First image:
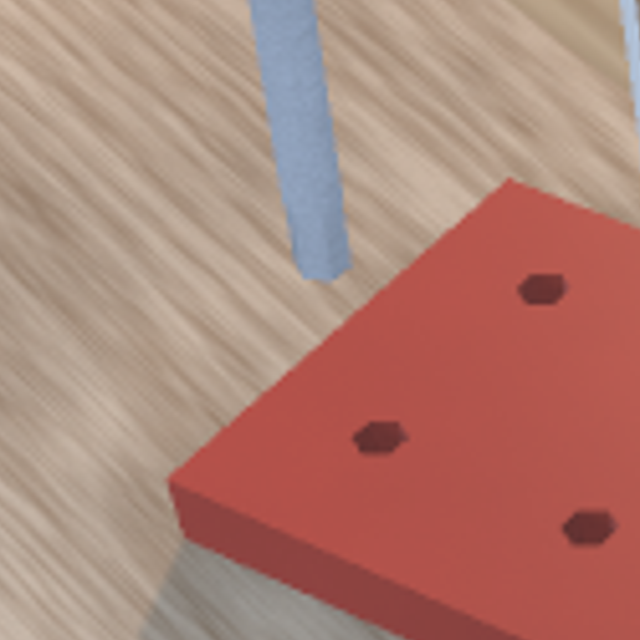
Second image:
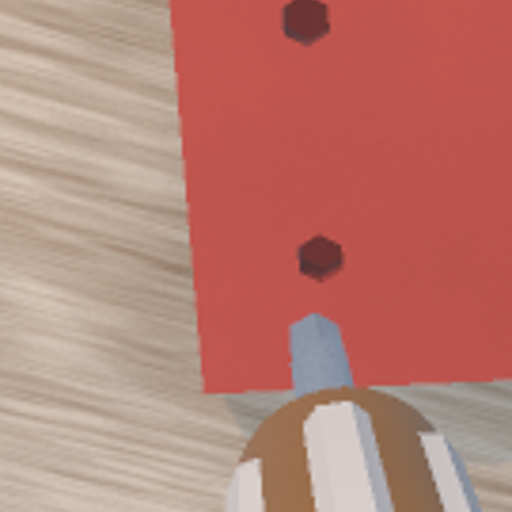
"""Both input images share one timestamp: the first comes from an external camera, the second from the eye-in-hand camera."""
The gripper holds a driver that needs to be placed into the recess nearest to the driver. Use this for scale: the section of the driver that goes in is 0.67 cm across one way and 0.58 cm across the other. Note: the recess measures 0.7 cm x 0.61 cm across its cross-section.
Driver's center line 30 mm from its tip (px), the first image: (288, 48)
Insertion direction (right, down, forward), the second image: [-0.01, -0.31, 0.95]
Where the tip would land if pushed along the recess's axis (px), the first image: (367, 450)
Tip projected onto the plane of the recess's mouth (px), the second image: (322, 277)
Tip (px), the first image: (323, 265)
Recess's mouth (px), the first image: (380, 437)
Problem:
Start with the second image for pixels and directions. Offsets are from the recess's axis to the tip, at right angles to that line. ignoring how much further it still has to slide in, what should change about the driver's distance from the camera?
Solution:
make it closer
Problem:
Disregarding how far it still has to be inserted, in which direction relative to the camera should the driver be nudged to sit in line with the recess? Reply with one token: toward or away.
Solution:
toward
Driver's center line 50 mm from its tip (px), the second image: (346, 503)
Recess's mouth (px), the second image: (320, 258)
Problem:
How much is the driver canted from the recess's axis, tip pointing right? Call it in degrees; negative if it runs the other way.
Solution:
-5.9
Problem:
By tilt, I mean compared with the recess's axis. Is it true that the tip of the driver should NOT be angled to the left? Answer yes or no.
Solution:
yes
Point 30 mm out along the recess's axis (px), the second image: (311, 323)
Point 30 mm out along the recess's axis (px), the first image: (333, 233)
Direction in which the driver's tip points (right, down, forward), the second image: [-0.11, -0.32, 0.94]
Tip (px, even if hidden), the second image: (314, 337)
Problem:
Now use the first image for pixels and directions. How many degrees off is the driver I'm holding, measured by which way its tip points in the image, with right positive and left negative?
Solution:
-3.3°
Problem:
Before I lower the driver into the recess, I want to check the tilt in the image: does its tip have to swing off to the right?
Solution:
Yes
